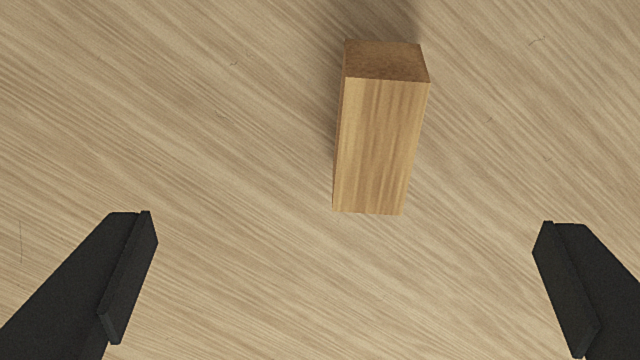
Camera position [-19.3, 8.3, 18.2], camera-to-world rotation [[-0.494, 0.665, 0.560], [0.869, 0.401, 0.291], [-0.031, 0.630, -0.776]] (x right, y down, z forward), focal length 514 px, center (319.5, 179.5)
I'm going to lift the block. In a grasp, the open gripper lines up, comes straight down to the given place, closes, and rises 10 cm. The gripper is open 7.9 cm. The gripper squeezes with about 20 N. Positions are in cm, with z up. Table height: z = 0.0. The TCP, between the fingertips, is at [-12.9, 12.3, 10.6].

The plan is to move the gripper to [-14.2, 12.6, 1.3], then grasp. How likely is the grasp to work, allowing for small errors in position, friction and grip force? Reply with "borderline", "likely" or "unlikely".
unlikely

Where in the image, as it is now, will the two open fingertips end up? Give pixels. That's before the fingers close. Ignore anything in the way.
[253, 13] and [490, 16]

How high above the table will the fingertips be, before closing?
1.3 cm
